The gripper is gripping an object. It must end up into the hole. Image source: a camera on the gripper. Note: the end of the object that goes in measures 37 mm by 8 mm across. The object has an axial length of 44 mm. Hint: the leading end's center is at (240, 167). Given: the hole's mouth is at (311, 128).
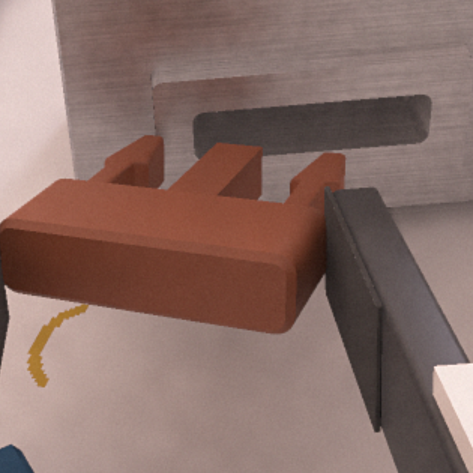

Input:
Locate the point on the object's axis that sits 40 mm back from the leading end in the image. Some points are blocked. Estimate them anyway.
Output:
(147, 265)
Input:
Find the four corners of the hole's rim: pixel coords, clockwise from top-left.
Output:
(192, 113), (433, 93), (428, 142), (194, 161)
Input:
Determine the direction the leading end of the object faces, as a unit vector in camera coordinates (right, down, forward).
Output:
[0.40, -0.38, 0.83]
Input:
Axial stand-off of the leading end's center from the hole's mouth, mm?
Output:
7.8 mm
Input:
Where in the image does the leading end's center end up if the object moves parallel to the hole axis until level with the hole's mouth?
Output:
(235, 140)
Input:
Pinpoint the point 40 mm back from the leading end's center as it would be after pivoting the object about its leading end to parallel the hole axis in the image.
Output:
(271, 339)
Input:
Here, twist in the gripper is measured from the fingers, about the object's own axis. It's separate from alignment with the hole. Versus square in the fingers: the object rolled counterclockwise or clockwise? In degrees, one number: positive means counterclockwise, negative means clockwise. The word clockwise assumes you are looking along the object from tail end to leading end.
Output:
-3
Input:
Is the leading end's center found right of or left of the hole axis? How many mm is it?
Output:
Left, 12.3 mm
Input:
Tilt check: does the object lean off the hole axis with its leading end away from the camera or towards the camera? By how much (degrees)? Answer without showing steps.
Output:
Away, 20°
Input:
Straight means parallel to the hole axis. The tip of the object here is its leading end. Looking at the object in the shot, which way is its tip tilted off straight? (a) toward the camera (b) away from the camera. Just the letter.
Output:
b
